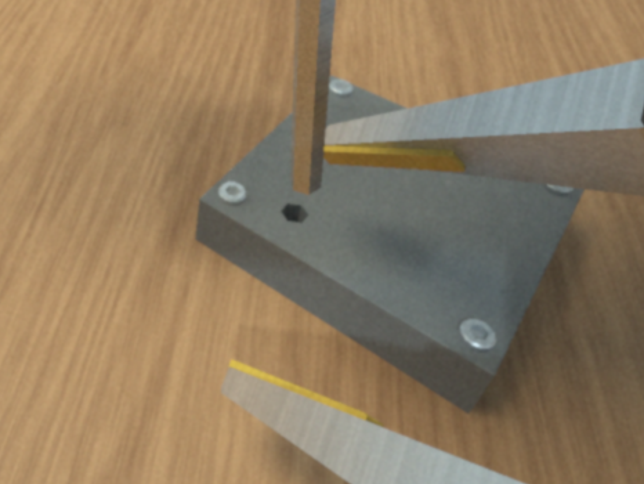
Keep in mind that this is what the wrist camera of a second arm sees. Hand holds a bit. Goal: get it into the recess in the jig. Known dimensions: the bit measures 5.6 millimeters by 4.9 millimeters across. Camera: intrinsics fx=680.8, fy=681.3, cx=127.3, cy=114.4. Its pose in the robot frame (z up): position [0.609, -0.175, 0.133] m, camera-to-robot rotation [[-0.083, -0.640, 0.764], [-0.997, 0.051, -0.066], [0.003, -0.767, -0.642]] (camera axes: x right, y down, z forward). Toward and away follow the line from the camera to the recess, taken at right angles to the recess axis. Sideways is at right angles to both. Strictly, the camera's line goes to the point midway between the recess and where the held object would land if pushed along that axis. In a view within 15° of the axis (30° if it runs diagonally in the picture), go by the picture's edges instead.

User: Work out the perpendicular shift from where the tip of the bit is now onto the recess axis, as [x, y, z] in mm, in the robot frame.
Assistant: [19.9, -8.6, 0.0]
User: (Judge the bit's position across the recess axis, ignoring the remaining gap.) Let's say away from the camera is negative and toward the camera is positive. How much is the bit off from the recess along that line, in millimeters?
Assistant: +22 mm
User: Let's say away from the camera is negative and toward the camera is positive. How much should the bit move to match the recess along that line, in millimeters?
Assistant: -22 mm
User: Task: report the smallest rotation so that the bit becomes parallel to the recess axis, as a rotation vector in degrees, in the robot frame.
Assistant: [9, 3, 0]
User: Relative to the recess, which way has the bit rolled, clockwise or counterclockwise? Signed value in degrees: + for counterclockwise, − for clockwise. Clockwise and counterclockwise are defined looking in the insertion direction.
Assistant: -19
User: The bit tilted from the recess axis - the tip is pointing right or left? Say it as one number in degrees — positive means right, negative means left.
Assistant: 7
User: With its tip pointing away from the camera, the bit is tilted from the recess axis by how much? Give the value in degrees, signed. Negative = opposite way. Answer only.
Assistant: 7
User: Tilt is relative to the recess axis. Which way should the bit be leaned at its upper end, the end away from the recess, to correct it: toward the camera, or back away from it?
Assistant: Back away from it
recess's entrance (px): (294, 213)
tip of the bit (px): (305, 184)
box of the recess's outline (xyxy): [281, 203, 308, 222]
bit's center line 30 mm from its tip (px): (312, 53)
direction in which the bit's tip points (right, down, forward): [0.14, 0.71, 0.69]
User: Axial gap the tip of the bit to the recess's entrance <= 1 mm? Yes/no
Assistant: no
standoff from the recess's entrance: 0.031 m
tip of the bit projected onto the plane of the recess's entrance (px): (280, 287)
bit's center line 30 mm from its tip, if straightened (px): (339, 44)
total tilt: 9°
